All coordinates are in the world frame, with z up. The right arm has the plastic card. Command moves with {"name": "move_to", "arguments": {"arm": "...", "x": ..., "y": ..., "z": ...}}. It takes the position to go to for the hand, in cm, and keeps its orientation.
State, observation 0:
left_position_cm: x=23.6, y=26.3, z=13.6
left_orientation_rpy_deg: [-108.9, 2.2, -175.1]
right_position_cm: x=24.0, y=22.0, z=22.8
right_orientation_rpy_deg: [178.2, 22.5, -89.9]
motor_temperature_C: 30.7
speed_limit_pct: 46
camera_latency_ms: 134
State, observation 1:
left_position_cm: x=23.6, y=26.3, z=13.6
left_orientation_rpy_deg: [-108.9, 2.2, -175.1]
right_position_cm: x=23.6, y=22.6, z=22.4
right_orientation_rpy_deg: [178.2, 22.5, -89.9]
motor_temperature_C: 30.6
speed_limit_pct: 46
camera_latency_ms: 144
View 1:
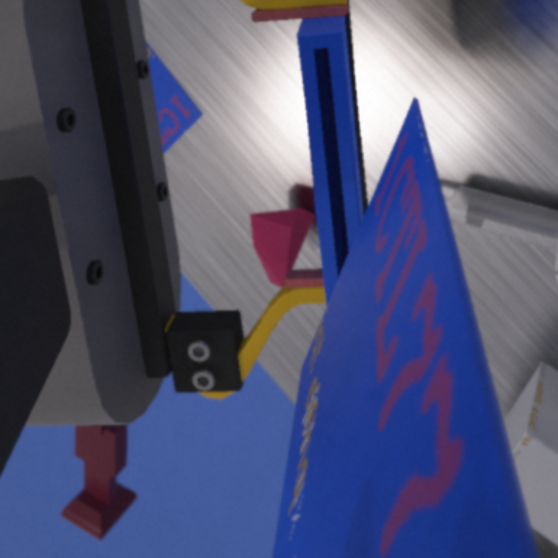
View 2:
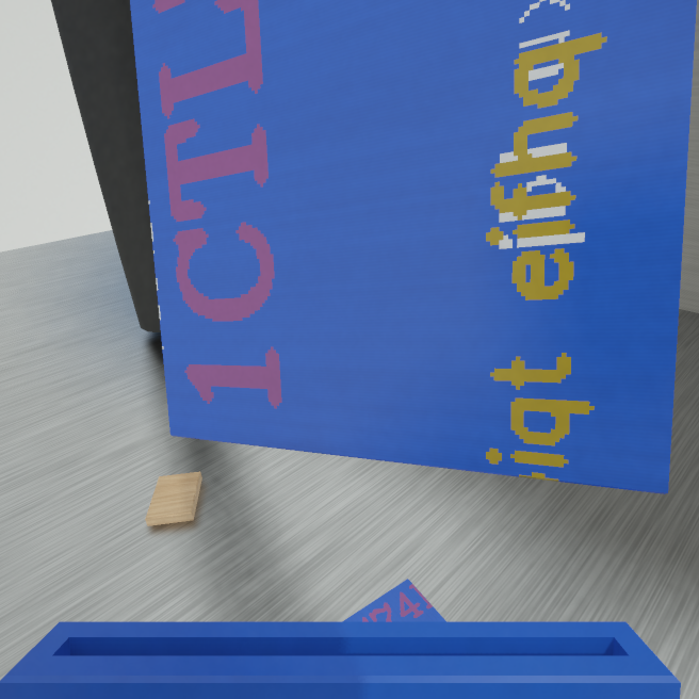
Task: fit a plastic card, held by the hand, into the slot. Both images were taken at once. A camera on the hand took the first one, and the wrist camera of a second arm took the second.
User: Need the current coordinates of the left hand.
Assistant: x=23.6, y=26.3, z=13.6
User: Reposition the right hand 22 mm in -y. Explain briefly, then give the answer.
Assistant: Now at x=23.6, y=22.6, z=22.4
Move by x=0.0, y=-2.2, z=0.0
x: 23.6 + 0.0 = 23.6
y: 22.6 - 2.2 = 20.4
z: 22.4 + 0.0 = 22.4
=> {"name": "move_to", "arguments": {"arm": "right", "x": 23.6, "y": 20.4, "z": 22.4}}
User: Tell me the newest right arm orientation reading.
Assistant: [178.2, 22.5, -89.9]
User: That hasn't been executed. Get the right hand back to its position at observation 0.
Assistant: {"name": "move_to", "arguments": {"arm": "right", "x": 24.0, "y": 22.0, "z": 22.8}}
